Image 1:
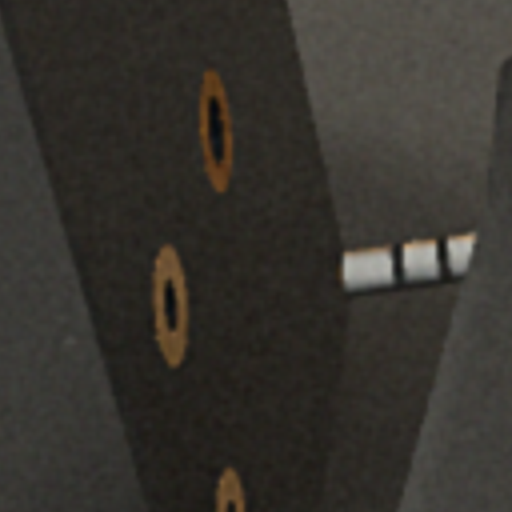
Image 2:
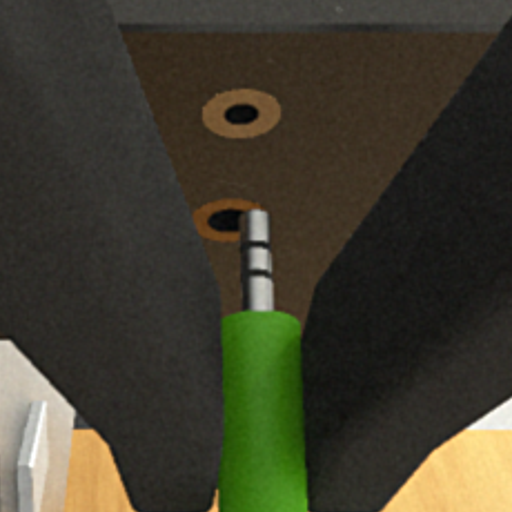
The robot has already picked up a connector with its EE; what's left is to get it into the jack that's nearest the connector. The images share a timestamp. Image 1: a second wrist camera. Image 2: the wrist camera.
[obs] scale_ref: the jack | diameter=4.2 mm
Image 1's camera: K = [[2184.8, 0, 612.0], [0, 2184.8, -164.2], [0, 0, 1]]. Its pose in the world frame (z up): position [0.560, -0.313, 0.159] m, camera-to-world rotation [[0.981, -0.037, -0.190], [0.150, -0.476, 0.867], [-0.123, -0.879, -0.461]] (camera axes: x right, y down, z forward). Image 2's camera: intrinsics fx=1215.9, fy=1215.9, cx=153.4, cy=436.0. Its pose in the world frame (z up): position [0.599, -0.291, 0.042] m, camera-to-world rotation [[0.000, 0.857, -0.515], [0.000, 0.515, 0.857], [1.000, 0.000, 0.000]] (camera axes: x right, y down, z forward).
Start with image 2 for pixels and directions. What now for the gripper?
Tilt the connector's rear end 3° closer to the camera, pivoting on its tip. Shift the connector 1.1 mm left. Then slide it straight in.
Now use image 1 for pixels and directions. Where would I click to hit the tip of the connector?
(340, 276)
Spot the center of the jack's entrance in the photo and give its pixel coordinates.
(170, 305)
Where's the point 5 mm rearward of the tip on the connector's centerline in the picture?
(404, 267)
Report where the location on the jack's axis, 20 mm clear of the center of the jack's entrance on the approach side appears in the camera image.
(423, 279)
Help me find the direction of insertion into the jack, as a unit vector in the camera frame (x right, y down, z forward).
[-0.99, 0.11, 0.05]
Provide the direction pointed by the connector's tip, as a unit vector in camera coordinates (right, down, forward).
[-0.99, 0.14, -0.01]
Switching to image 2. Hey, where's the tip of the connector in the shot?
(254, 213)
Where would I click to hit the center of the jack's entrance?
(241, 114)
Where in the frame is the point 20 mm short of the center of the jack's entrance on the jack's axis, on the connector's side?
(246, 262)
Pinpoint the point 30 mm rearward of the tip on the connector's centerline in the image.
(261, 466)
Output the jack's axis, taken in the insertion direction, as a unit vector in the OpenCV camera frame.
[0.00, -0.93, 0.37]
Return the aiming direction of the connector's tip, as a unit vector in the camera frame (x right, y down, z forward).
[0.00, -0.95, 0.31]
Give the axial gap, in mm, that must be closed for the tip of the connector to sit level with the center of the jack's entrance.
13.7 mm
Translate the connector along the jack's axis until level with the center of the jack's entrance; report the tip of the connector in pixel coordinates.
(251, 114)
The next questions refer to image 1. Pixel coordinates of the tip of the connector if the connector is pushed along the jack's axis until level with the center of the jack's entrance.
(167, 294)
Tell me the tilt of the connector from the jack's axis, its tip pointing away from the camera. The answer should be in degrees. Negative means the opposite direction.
-3
